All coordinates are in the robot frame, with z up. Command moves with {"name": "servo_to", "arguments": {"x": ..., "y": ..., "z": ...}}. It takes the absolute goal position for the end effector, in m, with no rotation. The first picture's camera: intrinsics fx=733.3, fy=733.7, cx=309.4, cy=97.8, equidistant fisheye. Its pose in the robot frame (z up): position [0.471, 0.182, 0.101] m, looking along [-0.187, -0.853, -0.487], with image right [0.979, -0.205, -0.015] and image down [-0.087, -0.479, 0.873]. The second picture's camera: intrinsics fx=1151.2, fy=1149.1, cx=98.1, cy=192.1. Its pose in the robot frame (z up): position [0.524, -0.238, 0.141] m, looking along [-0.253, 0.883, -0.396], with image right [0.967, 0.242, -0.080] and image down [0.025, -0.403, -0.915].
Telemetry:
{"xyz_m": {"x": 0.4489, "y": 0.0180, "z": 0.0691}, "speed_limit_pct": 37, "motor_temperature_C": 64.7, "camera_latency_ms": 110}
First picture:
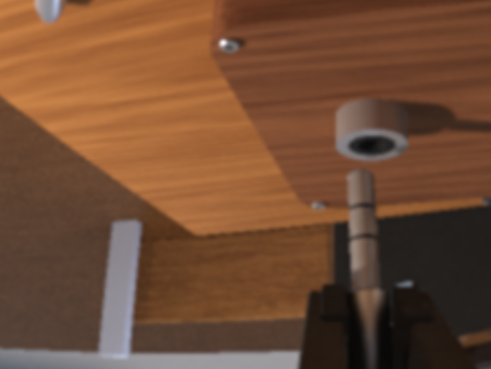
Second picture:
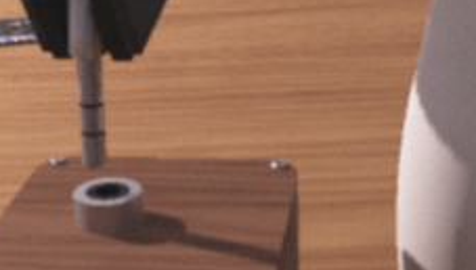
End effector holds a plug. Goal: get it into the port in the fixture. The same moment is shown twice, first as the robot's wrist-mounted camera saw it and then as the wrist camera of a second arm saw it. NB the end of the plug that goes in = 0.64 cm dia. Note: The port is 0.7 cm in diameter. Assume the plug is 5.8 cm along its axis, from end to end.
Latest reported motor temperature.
64.7 C
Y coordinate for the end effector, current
0.0180 m
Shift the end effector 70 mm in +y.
{"name": "servo_to", "arguments": {"x": 0.4489, "y": 0.0880, "z": 0.0691}}
